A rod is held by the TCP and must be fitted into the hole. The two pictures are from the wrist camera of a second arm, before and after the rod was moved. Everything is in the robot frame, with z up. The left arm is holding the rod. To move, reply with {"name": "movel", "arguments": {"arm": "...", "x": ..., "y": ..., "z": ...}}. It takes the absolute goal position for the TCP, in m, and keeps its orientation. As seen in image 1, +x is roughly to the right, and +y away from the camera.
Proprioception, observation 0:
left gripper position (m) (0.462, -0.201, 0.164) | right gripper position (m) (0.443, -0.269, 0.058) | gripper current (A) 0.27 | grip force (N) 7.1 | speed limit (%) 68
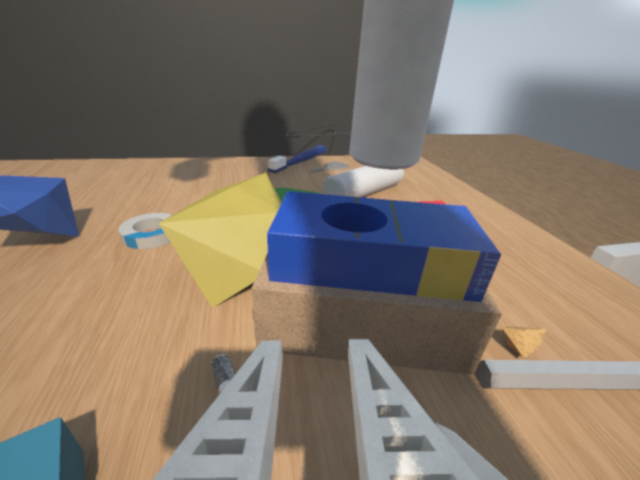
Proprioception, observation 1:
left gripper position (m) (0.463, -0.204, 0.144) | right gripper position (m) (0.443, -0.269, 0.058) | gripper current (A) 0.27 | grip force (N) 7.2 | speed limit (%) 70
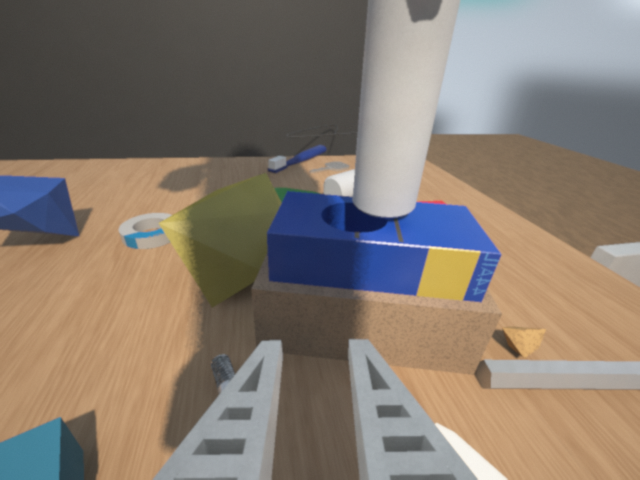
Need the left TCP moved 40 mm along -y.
{"name": "movel", "arguments": {"arm": "left", "x": 0.463, "y": -0.244, "z": 0.144}}
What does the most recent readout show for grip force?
7.2 N
